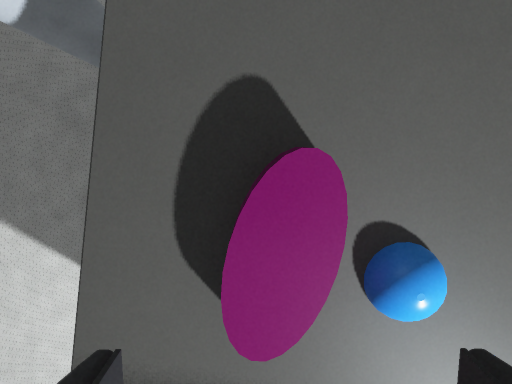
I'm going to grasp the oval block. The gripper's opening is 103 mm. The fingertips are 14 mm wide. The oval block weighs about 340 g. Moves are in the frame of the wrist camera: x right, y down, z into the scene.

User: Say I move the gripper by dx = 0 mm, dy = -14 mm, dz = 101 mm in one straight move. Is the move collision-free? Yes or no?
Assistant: Yes

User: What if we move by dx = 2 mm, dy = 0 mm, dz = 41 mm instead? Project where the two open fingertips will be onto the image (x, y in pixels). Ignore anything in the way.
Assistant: (164, 320) and (405, 320)

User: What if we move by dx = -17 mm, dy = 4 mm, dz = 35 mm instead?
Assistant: (114, 334) and (365, 333)

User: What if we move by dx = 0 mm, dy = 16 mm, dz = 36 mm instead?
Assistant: (156, 363) and (406, 362)

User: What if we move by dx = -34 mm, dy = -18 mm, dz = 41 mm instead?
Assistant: (82, 277) and (322, 276)

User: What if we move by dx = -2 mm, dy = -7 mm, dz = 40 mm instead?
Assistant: (155, 303) and (398, 303)
